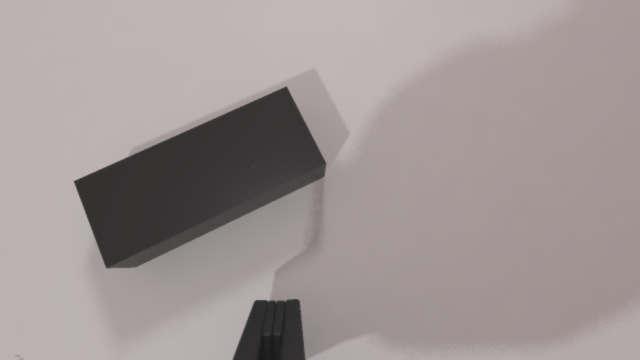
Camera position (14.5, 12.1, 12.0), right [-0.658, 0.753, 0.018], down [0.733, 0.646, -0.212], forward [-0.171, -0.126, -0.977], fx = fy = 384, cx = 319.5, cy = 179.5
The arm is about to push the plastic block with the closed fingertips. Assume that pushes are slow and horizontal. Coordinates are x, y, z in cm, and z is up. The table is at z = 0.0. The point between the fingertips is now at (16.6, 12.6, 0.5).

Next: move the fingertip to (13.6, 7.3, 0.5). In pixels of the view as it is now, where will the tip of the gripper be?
(219, 137)

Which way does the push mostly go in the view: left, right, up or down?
up

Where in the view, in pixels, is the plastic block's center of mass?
(209, 178)

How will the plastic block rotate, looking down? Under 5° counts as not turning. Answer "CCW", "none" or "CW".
CCW
